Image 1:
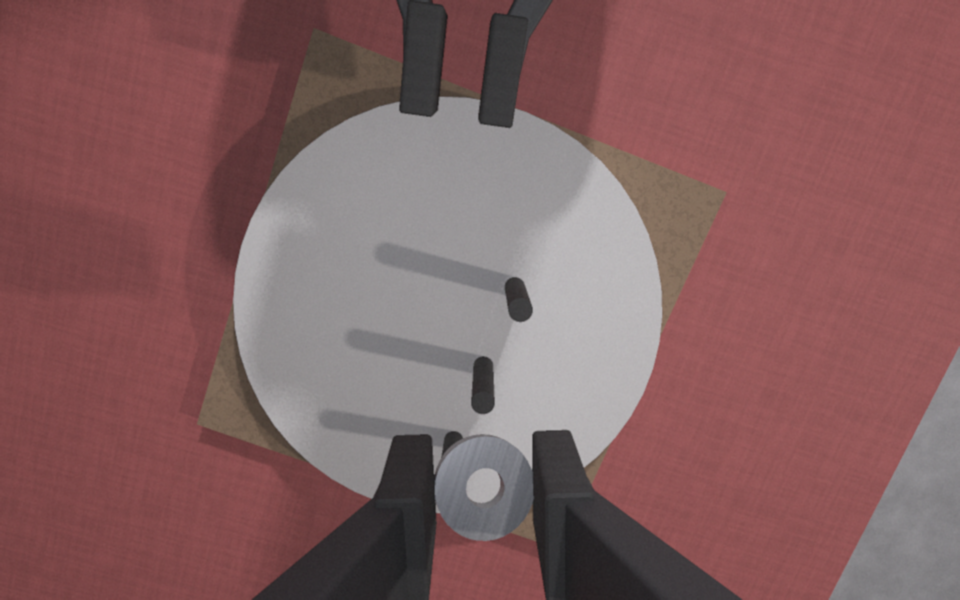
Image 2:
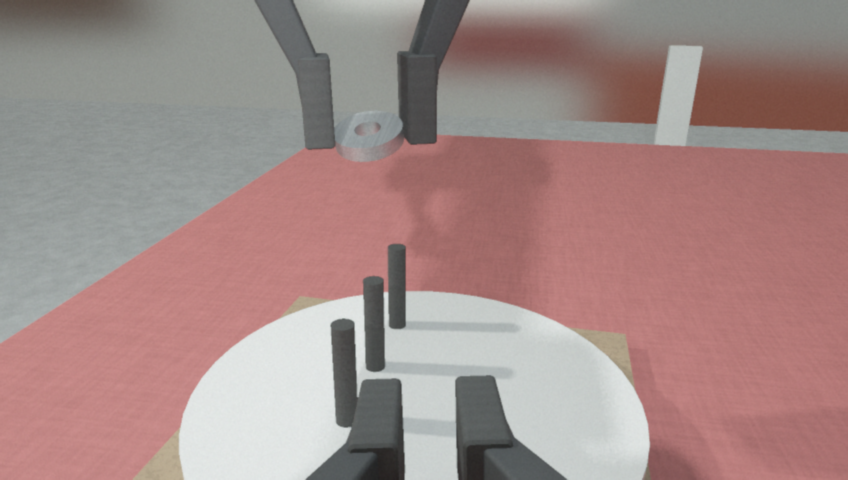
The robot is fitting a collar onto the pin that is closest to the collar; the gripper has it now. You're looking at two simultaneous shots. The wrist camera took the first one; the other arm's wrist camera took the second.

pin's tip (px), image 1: [482, 403]
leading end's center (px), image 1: [481, 483]
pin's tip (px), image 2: [373, 280]
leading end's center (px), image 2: [370, 142]
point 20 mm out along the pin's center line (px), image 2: [371, 221]
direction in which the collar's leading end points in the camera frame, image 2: [0.10, 0.74, 0.66]
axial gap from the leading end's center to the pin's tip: 44.3 mm
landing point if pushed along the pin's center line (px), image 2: [373, 281]
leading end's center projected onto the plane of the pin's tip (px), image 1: [482, 401]
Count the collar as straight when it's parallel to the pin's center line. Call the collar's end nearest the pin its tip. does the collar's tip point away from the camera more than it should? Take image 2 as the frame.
yes
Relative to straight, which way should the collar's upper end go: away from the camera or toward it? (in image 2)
Its upper end should go away from the camera.
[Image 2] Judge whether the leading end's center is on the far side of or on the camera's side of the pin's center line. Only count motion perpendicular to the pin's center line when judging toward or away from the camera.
camera's side
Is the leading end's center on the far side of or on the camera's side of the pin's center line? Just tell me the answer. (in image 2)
camera's side
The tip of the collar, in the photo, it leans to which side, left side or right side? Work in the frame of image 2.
right
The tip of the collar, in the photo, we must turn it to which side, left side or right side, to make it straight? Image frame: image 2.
left
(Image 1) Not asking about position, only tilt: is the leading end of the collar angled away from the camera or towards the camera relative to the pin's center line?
away
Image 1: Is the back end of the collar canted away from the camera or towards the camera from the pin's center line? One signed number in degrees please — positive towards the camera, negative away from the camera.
19
